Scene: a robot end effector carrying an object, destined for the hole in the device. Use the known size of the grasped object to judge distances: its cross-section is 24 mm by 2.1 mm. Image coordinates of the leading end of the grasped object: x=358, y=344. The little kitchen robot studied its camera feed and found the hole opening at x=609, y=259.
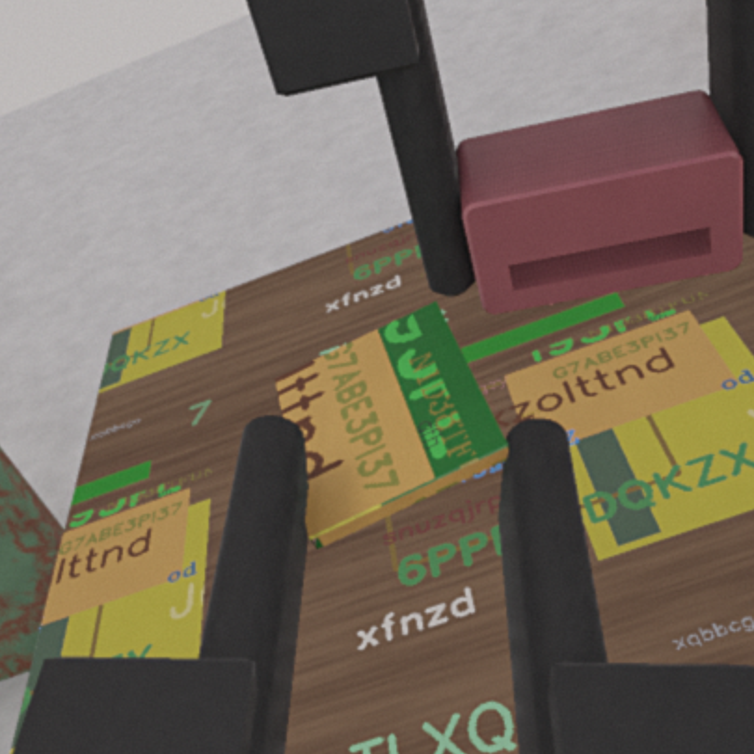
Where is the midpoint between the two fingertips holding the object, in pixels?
x=404, y=469
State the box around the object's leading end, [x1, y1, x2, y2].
[274, 300, 441, 388]
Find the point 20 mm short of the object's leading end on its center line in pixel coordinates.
x=388, y=433
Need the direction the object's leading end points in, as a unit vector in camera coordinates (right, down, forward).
[-0.22, -0.56, 0.80]
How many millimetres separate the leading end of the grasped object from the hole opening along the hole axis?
5 mm
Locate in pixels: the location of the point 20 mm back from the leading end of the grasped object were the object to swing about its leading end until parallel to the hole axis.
x=354, y=450
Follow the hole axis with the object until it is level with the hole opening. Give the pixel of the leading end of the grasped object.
x=358, y=322
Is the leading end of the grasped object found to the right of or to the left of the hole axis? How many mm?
left, 34 mm
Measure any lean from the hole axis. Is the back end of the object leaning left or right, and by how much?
Right, 12.9°
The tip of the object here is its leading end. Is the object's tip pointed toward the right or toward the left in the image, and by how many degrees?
Toward the left, 12.9°
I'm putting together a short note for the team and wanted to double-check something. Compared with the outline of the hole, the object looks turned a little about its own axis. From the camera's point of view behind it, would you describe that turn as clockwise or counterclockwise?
Counterclockwise
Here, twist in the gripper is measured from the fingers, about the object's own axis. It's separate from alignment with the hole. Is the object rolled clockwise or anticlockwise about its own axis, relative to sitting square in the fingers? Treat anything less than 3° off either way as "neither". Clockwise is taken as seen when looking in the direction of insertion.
anticlockwise
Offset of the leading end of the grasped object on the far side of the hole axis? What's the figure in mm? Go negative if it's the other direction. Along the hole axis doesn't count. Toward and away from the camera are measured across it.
5
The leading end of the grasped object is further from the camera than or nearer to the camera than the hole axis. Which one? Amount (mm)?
further, 5 mm
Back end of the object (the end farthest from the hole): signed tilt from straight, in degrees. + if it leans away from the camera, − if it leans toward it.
-5.0°
